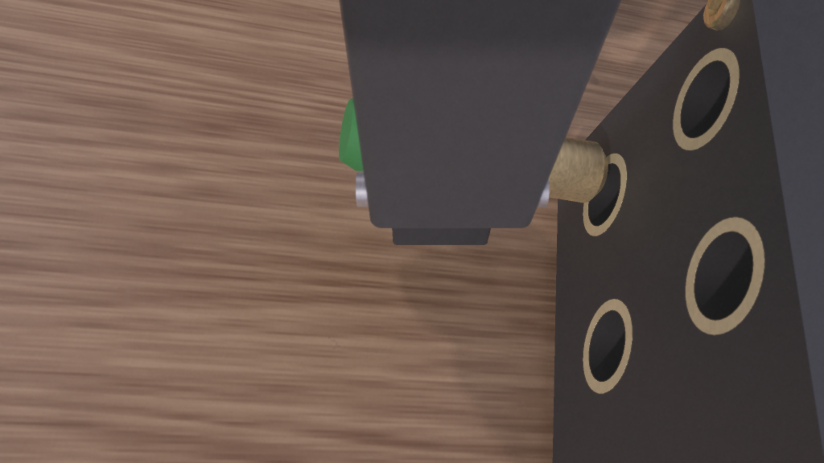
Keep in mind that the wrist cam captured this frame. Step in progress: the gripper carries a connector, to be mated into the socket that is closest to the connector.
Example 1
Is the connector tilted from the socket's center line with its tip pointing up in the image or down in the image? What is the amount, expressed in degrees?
5 degrees up
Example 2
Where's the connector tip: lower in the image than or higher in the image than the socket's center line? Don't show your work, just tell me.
Higher
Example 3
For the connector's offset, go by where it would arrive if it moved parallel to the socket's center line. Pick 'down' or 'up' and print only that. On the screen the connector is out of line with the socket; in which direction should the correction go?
down
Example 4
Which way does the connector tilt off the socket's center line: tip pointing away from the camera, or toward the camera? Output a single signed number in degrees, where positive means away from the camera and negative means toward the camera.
4
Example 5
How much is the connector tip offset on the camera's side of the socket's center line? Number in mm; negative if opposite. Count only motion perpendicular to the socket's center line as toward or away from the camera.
-2.8
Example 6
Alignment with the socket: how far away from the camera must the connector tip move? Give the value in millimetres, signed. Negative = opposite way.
-2.8
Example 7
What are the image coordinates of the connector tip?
x=596, y=173
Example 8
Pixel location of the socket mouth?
x=604, y=194
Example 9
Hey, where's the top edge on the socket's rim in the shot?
x=613, y=163
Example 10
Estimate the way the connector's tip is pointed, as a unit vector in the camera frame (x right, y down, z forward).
[0.96, 0.13, 0.26]
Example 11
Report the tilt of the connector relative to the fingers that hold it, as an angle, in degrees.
73
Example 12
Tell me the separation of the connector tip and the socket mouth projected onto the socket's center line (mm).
1.5
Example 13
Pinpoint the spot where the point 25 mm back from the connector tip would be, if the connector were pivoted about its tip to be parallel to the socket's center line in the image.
x=478, y=140
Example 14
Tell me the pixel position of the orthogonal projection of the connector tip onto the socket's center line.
x=597, y=192
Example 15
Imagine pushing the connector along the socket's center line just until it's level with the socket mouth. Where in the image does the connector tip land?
x=603, y=175
